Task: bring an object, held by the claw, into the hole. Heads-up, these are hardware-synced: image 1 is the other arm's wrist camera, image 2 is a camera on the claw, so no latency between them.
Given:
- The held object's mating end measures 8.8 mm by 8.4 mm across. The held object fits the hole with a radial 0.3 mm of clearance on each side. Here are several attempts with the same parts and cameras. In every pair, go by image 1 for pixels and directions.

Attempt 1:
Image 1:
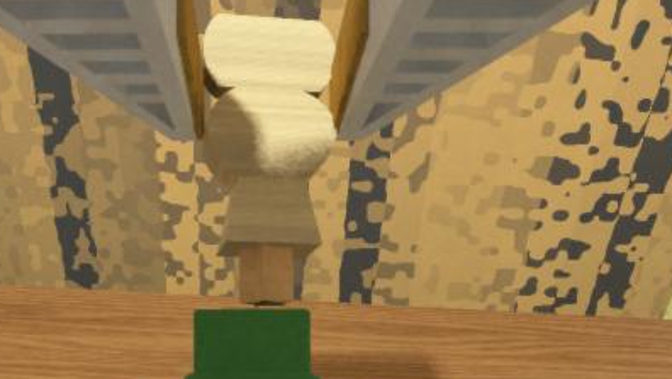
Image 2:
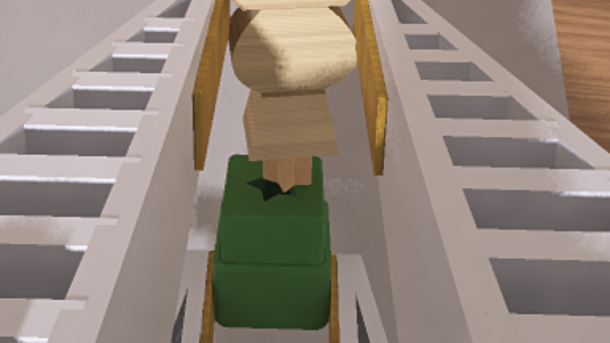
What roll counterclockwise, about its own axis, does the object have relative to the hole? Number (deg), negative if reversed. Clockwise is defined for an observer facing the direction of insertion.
9.2
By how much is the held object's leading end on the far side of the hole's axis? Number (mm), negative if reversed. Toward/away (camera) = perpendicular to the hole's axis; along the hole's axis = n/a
-0.4
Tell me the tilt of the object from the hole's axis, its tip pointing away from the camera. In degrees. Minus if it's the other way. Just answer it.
0.0

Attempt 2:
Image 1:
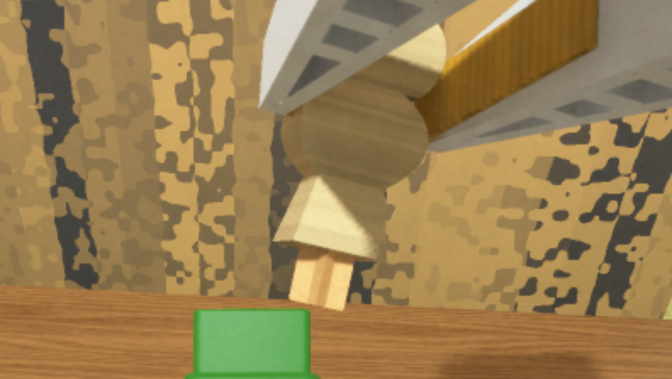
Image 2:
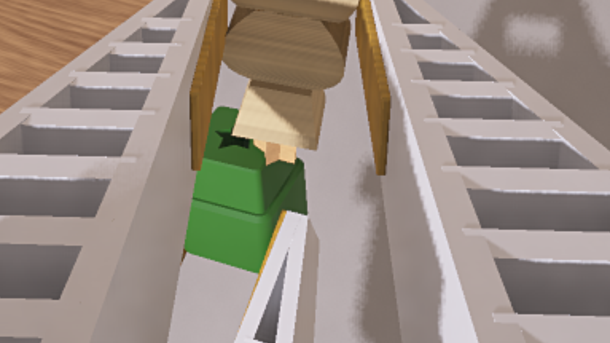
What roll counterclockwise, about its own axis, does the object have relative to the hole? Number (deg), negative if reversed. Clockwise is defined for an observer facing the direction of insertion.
13.8
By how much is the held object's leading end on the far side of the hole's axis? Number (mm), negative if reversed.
-2.4
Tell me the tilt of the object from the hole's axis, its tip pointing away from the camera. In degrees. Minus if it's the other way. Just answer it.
7.6

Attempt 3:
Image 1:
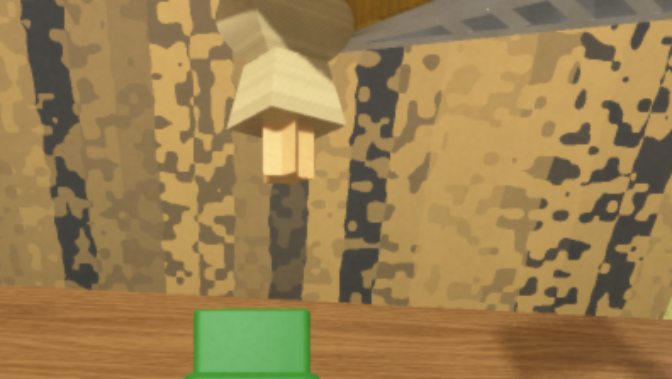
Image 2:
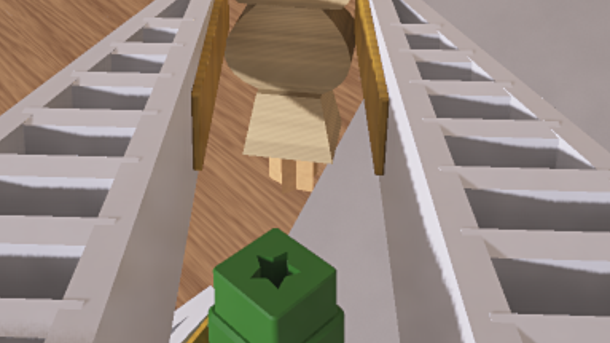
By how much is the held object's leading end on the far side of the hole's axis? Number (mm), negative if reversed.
0.3
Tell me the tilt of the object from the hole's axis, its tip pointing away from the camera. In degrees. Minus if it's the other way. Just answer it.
0.0
